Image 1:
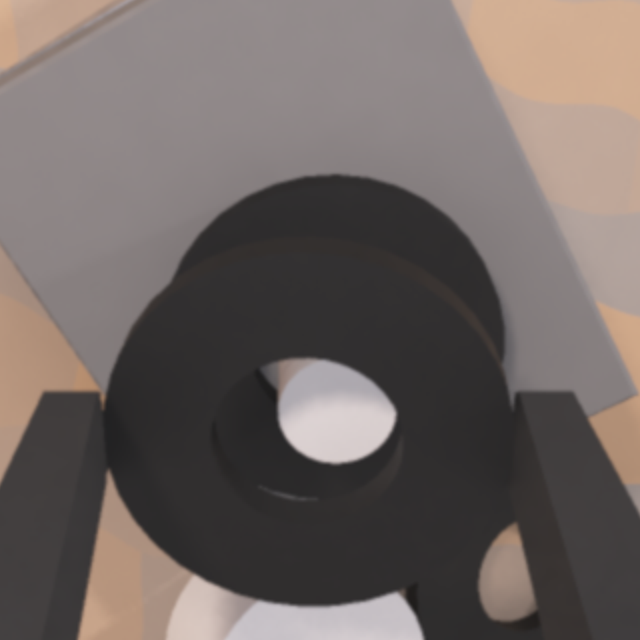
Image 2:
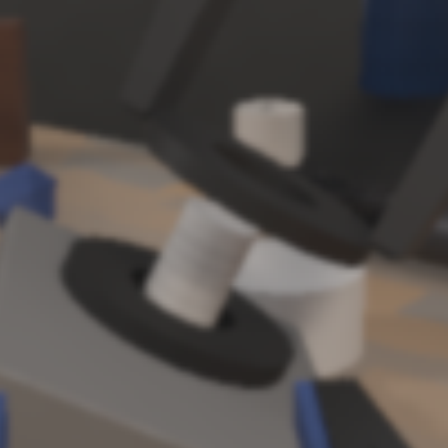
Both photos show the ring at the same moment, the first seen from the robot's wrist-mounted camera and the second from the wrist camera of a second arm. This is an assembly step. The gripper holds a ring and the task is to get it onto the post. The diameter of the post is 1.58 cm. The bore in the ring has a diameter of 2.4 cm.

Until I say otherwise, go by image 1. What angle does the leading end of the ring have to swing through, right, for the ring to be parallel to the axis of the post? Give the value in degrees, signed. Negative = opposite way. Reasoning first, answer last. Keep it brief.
Leading end at (308, 422)
10 mm back along its center line: (304, 464)
If it were straight, that would be at (309, 461)
The difference has a component of 5.5 px left
At about 8.27 px/mm, that's 5.5 / 8.27 = 0.7 mm
Its rear end leans asin(0.7 / 10) = 4° that way, so its leading end points right
So: -4

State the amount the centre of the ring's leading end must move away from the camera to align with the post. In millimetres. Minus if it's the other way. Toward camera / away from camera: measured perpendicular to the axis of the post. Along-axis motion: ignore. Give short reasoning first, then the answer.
Image 1: leading end at (308, 422), post at (337, 411)
Image 2: leading end at (252, 197), post at (223, 216)
Let g be the gap along the axis, d the offset away from image 1's camera, and s the offset to the right in image 1
s ≈ -3.9 mm
In image 1 it looks 1.0 mm out along the axis: 0.46 g + 0.89 d + 0.02 s = 1.0
In image 2 it looks 5.9 mm out along the axis: 0.97 g + 0.22 d + 0.05 s = 5.9
Solving: g = 6.8 mm, d = -2.3 mm
So: 2.3

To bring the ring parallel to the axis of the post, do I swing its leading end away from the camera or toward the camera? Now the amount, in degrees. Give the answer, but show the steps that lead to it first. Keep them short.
Leading end at (308, 422)
10 mm back along its center line: (304, 464)
If it were straight, that would be at (309, 461)
The difference has a component of 2.7 px away from the camera
At about 7.2 px/mm, that's 2.7 / 7.2 = 0.4 mm
Its rear end leans asin(0.4 / 10) = 2° that way, so its leading end points toward the camera
So: Away, 2°
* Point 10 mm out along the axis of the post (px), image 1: (340, 448)
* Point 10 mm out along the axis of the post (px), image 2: (245, 173)
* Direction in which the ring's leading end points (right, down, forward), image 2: [-0.49, 0.85, 0.21]
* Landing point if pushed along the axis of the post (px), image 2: (237, 227)
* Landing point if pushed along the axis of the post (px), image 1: (307, 398)

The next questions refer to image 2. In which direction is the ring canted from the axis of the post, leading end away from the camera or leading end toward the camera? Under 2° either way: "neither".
neither

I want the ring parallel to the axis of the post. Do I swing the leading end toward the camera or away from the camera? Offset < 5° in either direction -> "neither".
neither
